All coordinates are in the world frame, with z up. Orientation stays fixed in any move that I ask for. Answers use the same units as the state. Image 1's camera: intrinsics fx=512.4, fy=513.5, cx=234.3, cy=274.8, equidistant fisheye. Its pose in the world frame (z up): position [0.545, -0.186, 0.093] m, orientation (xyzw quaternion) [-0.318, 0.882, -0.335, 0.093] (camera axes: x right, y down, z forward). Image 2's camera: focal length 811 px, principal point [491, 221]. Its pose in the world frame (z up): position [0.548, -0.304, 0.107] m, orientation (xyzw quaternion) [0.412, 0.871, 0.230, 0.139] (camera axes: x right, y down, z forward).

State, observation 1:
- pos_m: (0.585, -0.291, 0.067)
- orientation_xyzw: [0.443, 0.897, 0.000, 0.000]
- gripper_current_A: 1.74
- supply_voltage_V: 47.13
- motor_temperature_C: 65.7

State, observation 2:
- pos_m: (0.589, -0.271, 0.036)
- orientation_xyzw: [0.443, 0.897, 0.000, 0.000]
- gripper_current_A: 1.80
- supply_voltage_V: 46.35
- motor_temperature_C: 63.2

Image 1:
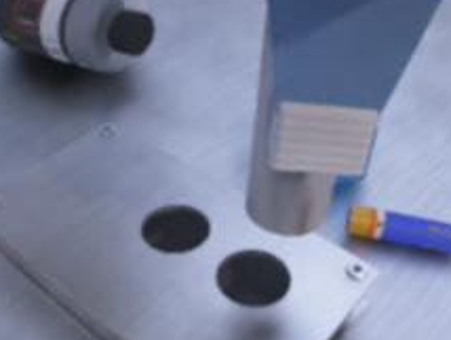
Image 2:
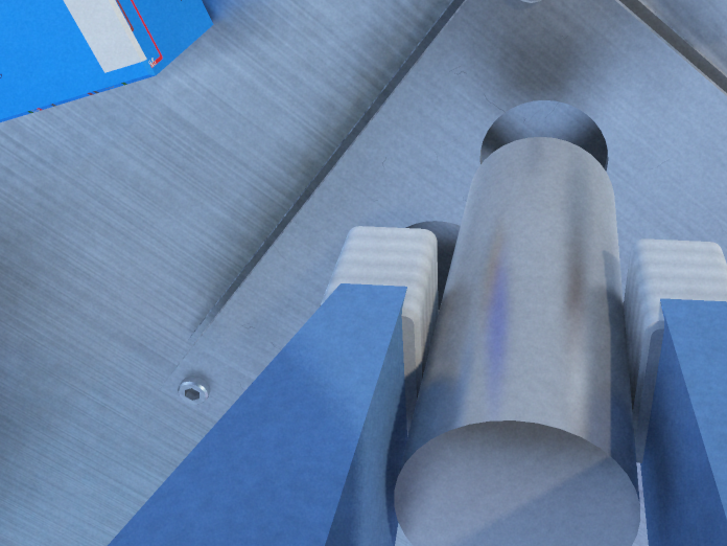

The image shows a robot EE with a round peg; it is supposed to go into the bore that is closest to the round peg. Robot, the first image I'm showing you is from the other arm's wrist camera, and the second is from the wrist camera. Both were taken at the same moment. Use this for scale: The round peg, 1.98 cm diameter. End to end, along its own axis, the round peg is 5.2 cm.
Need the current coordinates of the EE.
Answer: (0.589, -0.271, 0.036)
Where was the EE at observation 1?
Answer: (0.585, -0.291, 0.067)
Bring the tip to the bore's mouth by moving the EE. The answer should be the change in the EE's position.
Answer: (0.004, 0.004, -0.025)
